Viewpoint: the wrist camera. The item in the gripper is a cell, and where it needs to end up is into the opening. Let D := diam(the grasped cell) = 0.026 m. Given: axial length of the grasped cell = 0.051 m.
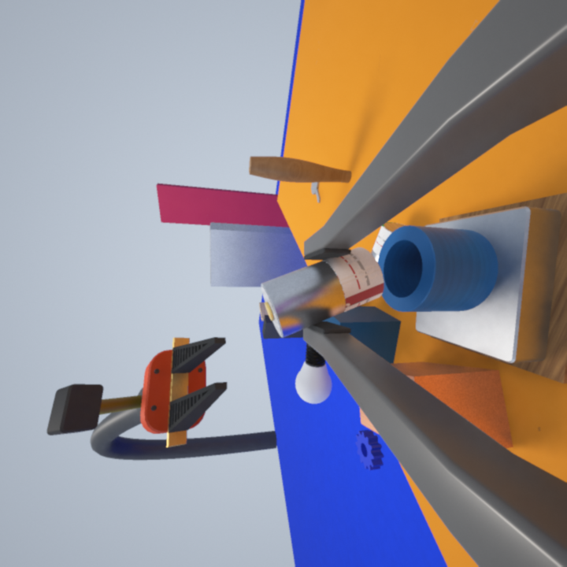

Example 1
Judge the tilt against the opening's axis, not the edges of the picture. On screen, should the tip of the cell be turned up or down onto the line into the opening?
down
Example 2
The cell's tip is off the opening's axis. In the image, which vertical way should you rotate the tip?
Down
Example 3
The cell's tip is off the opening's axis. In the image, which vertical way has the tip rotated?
Up
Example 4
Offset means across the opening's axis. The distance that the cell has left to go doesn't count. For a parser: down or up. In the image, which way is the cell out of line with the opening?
down
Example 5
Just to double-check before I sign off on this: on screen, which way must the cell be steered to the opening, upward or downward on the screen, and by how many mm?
Upward, 2.2 mm
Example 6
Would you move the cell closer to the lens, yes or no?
Yes
